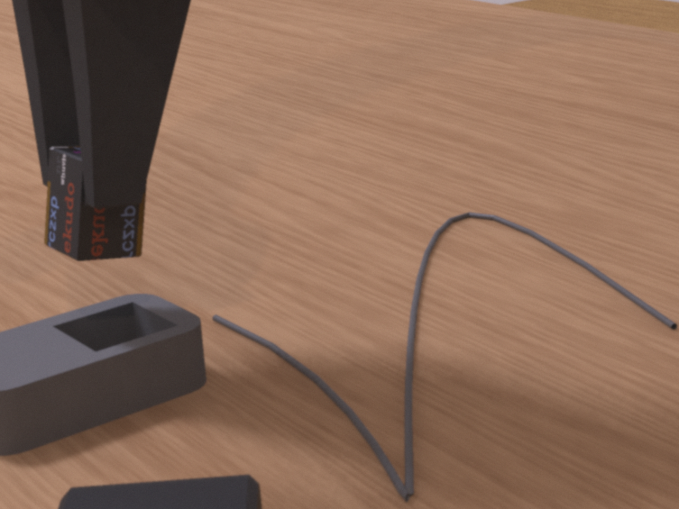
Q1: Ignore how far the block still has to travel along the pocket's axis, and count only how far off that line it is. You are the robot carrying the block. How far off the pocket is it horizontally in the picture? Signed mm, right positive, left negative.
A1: -4.7 mm
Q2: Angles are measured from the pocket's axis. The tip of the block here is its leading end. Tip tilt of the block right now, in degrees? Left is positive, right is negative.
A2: +9.9°
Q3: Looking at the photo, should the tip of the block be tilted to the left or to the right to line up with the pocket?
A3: To the right.
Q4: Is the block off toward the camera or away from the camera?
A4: away from the camera
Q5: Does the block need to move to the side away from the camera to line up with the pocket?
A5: No
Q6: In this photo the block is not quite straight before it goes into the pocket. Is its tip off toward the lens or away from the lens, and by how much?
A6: Toward the lens, 4.8°
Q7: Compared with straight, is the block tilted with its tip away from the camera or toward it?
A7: It's tilted with its tip toward the camera.
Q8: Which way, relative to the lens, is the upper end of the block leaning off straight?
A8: Away from the lens
